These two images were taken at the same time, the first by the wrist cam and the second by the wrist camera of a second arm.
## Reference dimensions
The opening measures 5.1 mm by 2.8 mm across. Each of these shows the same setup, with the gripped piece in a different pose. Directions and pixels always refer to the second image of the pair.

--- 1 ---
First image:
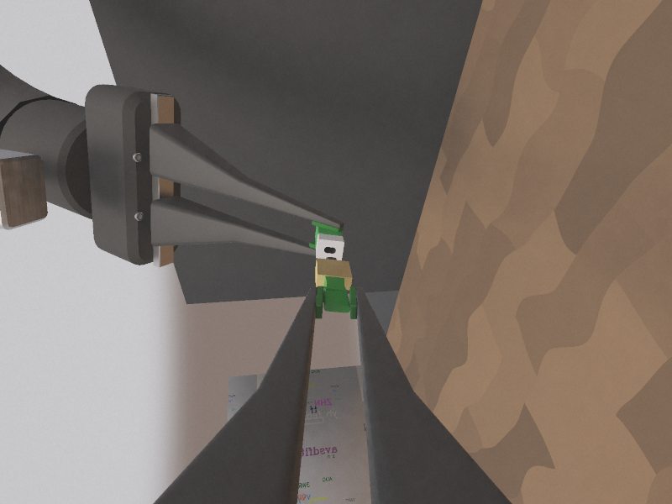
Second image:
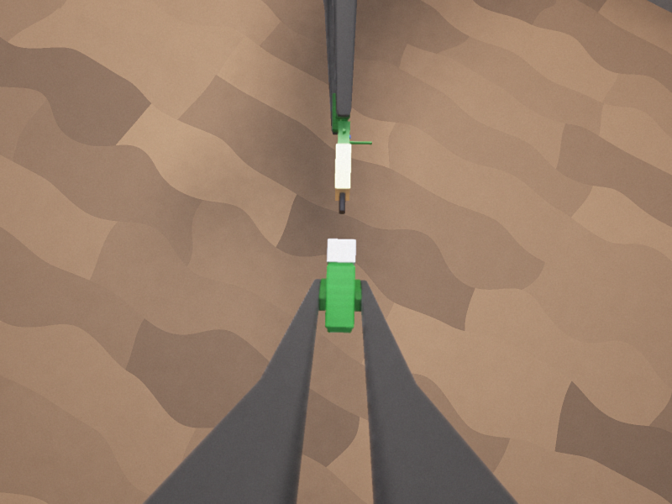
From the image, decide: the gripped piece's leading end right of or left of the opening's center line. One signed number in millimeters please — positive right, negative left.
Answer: -0.2
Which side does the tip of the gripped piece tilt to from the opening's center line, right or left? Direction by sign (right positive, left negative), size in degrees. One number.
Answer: 0
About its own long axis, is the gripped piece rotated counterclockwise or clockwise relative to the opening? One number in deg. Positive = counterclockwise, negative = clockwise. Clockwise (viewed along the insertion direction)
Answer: 0
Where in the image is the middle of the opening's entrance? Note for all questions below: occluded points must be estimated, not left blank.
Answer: (341, 243)
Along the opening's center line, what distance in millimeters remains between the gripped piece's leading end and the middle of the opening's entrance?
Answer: 11.1 mm

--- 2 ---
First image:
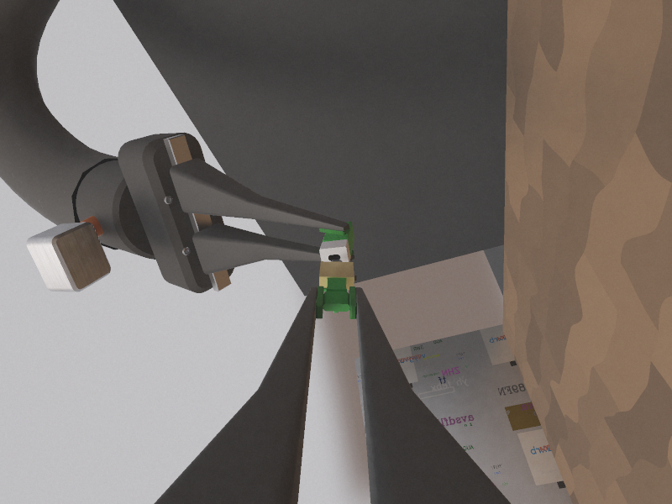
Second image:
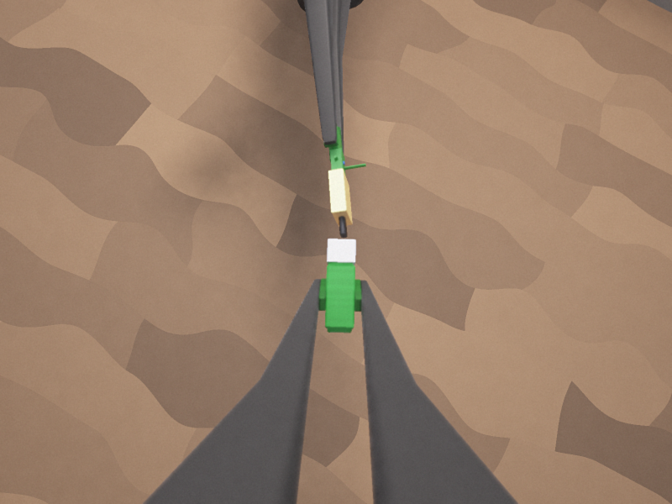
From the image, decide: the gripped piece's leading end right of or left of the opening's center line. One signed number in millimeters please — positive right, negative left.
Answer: 0.6
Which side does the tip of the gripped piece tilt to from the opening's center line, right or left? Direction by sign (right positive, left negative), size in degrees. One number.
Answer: 5
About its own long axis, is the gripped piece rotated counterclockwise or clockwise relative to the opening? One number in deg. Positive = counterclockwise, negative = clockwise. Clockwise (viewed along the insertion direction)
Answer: -11
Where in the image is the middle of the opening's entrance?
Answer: (341, 243)
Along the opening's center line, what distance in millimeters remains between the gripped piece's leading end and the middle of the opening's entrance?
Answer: 3.1 mm
